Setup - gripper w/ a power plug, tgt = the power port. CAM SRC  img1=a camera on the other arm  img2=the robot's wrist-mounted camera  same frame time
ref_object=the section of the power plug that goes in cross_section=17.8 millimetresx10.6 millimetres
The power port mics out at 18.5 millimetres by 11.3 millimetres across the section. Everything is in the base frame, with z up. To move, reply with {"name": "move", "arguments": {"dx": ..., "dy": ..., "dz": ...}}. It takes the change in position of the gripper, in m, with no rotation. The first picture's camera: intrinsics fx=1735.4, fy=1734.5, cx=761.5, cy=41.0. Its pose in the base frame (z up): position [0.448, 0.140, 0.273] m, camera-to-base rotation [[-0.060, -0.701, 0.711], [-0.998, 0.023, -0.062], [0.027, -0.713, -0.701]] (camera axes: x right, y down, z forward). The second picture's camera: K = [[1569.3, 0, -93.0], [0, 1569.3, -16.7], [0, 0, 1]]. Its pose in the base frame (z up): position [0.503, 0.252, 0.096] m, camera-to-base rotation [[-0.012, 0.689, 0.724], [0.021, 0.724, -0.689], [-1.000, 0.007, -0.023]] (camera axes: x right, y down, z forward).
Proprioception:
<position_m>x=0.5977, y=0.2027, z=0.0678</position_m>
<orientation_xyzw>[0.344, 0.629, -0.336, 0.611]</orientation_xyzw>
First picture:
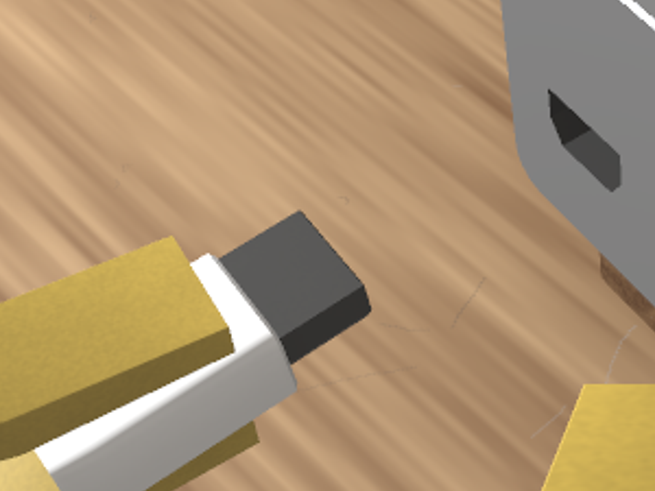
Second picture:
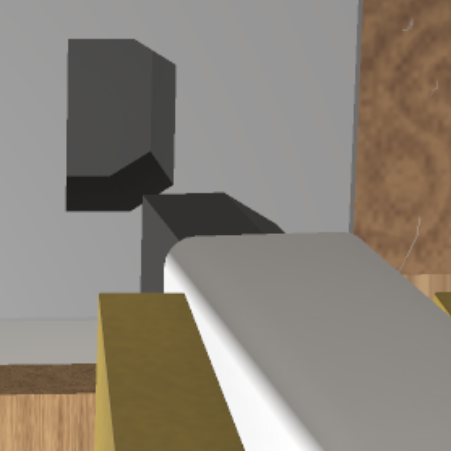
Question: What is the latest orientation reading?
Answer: [0.344, 0.629, -0.336, 0.611]

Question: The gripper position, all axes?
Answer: x=0.5977, y=0.2027, z=0.0678
